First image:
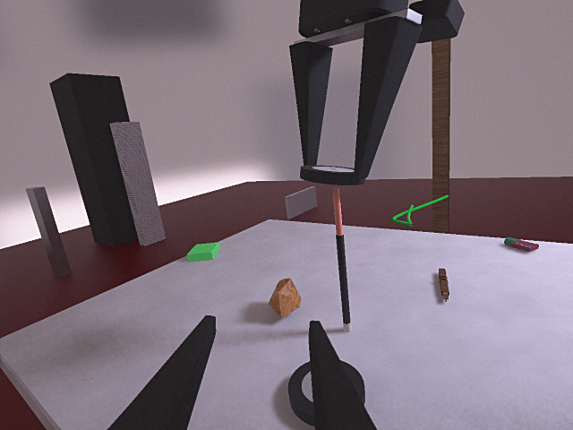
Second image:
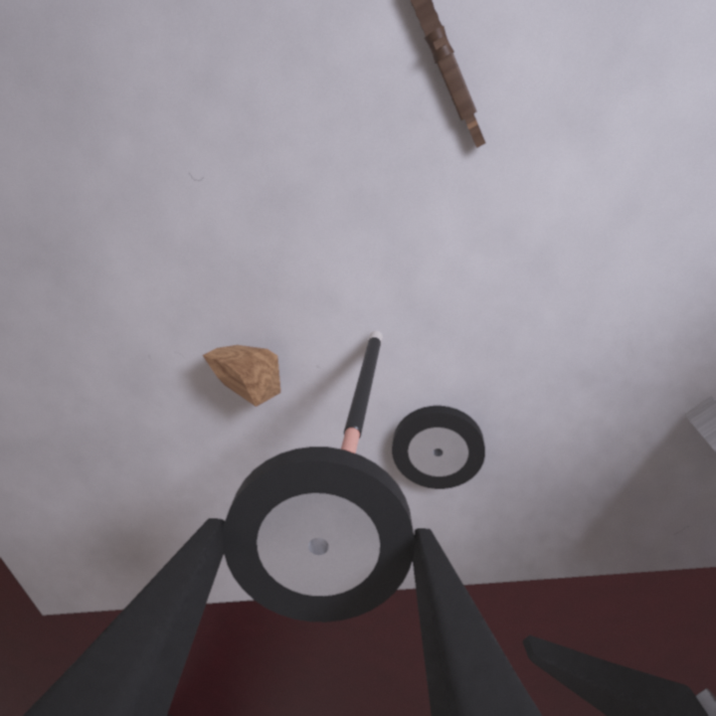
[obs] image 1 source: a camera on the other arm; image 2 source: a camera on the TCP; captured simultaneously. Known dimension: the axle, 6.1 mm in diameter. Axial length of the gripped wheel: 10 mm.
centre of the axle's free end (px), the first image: (335, 188)
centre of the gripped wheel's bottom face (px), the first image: (332, 180)
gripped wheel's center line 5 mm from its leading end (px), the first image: (332, 174)
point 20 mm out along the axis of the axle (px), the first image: (334, 166)
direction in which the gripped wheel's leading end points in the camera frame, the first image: [-0.06, 0.97, 0.25]
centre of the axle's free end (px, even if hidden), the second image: (334, 507)
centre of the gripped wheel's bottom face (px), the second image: (320, 526)
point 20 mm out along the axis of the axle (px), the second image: (322, 554)
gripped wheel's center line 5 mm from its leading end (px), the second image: (319, 536)
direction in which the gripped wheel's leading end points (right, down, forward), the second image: [0.01, -0.31, 0.95]
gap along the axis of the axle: 8.0 mm
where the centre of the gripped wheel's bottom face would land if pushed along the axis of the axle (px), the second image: (325, 509)
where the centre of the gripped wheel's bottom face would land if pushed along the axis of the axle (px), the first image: (332, 188)
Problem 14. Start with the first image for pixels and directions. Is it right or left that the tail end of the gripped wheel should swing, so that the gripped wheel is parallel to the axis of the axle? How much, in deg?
10° left
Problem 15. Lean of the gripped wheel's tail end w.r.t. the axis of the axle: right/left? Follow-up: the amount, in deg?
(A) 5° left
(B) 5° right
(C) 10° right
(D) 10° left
C
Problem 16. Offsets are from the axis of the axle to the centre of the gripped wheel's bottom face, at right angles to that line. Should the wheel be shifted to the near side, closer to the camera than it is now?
Yes
